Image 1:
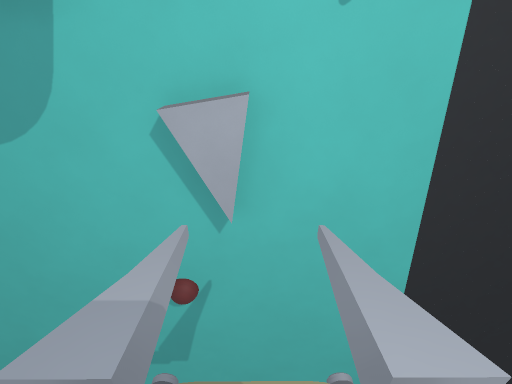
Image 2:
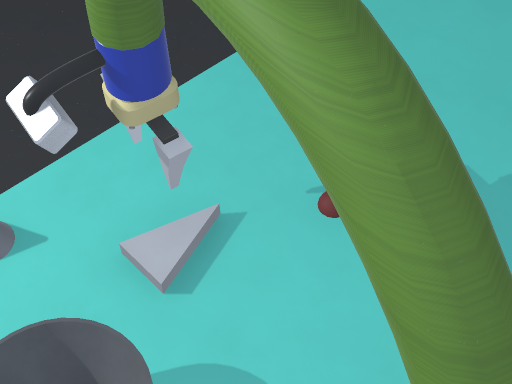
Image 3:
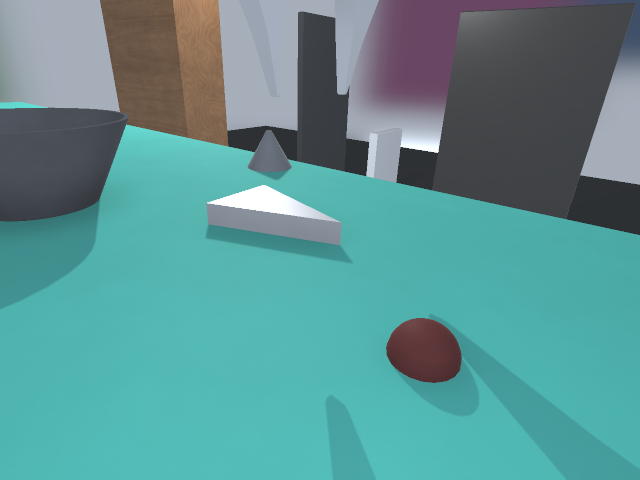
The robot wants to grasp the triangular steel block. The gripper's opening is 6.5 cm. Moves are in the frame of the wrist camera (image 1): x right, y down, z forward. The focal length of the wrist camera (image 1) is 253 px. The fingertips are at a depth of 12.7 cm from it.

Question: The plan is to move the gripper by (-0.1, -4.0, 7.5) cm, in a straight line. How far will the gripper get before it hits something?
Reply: About 7.9 cm

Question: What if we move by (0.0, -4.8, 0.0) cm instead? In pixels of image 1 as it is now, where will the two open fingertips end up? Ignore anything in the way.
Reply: (188, 134) and (317, 135)

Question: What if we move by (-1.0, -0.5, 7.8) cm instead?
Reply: (201, 209) and (281, 209)

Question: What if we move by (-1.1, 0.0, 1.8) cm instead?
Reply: (177, 225) and (291, 225)

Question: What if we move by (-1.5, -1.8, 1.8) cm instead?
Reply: (169, 194) and (283, 195)
